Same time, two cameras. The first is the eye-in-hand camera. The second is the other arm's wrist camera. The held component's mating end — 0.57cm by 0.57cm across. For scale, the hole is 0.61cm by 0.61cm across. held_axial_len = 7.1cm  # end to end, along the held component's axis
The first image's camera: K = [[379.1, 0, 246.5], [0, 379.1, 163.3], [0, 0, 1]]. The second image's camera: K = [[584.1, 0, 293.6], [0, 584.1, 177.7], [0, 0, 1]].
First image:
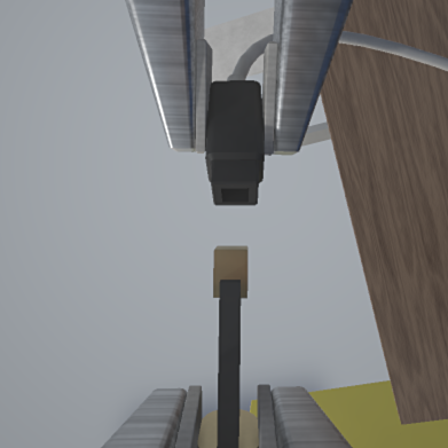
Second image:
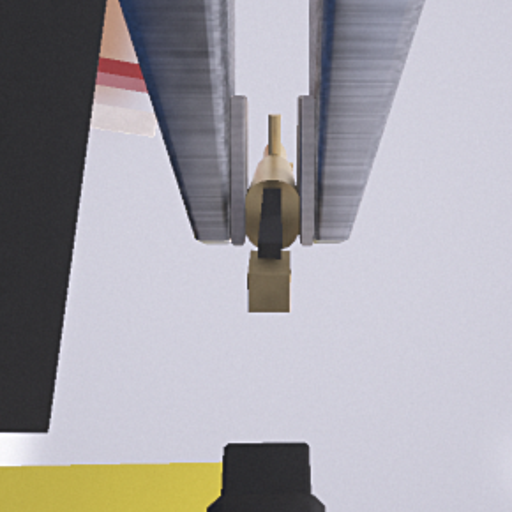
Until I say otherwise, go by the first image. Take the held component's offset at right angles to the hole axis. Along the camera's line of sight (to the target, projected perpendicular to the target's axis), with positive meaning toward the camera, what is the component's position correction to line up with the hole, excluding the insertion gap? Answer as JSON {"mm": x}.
{"mm": -11}
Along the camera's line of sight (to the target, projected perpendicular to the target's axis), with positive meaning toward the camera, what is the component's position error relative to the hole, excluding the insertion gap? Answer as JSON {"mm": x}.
{"mm": 11}
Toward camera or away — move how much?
11 mm away from the camera.
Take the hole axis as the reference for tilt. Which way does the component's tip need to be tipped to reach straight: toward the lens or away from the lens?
Away from the lens, by 29°.
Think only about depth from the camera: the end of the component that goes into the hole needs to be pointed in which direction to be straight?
Away from the camera
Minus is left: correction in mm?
1 mm
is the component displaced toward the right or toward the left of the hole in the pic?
toward the left
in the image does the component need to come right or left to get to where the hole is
right
